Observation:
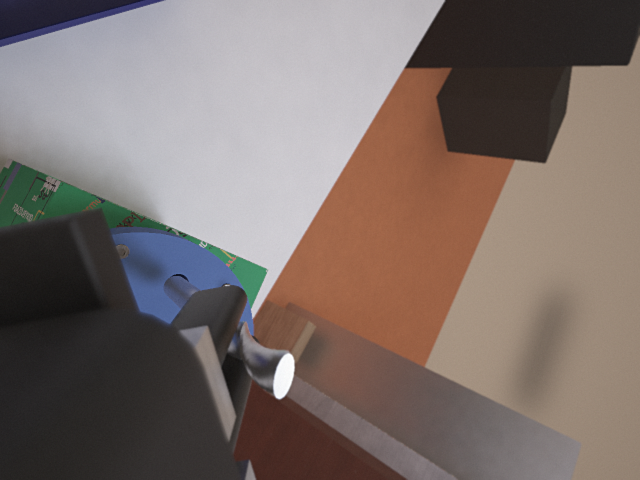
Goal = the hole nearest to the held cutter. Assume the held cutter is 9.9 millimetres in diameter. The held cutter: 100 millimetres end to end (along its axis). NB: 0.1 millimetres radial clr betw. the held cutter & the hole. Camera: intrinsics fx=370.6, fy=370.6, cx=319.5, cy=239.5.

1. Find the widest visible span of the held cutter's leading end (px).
19
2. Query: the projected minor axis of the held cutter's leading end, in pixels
17
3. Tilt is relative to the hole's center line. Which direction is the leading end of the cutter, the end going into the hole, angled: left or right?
left
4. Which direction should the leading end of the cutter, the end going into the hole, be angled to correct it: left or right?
right
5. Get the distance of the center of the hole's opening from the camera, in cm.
18.6 cm
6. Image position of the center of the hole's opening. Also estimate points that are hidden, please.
(177, 284)
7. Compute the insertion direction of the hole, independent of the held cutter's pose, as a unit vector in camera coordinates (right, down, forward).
[-0.54, -0.12, 0.84]
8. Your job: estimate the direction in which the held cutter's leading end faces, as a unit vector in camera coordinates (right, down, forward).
[-0.56, -0.09, 0.82]
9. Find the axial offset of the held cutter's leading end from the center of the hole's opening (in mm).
9
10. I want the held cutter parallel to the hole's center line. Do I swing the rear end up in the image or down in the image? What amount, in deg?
1 degree down
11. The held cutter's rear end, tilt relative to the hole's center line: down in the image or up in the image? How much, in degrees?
1 degree up
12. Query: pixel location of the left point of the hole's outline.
(166, 286)
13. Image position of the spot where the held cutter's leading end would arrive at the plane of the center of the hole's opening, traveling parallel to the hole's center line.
(170, 282)
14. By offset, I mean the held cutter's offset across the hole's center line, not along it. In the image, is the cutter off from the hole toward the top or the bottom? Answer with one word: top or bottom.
top
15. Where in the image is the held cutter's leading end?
(174, 286)
